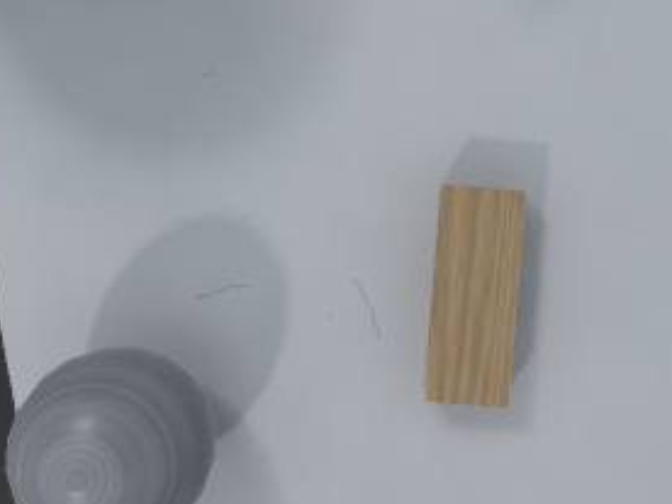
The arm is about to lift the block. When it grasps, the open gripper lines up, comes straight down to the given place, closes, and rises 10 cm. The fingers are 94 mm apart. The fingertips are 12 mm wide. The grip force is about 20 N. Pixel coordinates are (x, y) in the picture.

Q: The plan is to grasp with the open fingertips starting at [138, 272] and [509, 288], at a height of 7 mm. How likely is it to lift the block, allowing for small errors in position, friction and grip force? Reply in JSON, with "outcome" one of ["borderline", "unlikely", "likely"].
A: {"outcome": "borderline"}
